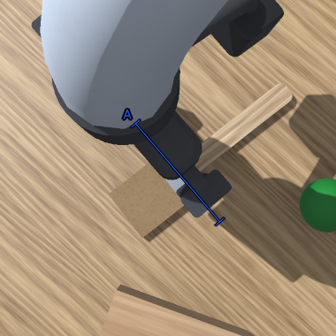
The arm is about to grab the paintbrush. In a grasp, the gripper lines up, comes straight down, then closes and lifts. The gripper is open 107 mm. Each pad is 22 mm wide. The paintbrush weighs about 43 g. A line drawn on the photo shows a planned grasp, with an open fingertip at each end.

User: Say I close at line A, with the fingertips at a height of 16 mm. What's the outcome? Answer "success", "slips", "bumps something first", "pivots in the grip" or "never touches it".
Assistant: never touches it
